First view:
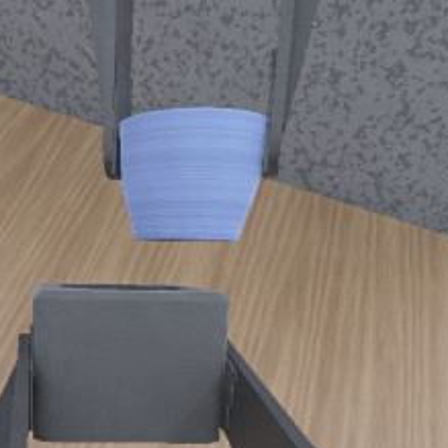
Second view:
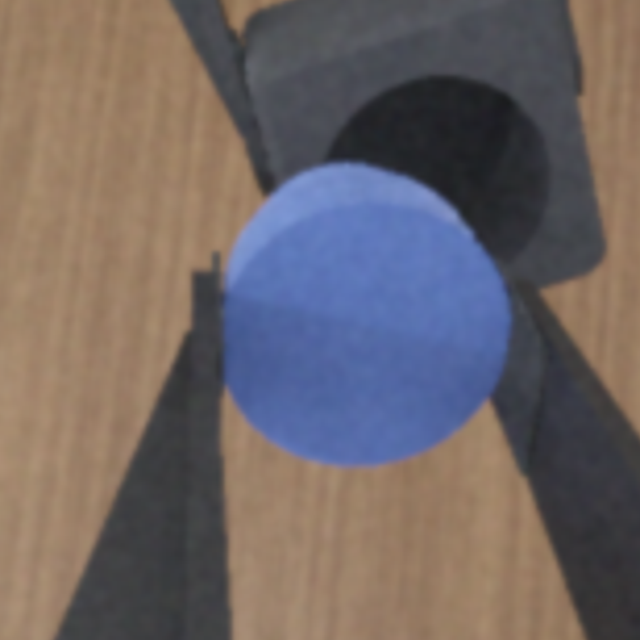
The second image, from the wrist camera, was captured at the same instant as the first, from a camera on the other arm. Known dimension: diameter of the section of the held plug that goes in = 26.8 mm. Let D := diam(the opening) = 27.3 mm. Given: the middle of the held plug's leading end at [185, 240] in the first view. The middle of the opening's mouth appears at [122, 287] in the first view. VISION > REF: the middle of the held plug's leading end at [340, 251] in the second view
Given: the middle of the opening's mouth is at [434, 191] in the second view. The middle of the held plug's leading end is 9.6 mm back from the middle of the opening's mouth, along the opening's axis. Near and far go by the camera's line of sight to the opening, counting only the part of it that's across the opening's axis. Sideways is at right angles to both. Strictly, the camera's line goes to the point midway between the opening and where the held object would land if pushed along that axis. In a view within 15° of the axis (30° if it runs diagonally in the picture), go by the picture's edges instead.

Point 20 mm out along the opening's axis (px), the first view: [126, 185]
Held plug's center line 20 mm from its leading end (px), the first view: [191, 135]
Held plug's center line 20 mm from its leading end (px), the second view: [361, 332]
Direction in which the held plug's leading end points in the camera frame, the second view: [-0.03, -0.49, 0.87]
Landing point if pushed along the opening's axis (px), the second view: [332, 219]
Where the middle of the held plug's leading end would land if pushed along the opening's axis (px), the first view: [182, 288]
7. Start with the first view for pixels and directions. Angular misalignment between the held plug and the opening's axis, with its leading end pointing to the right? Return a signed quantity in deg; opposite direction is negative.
0
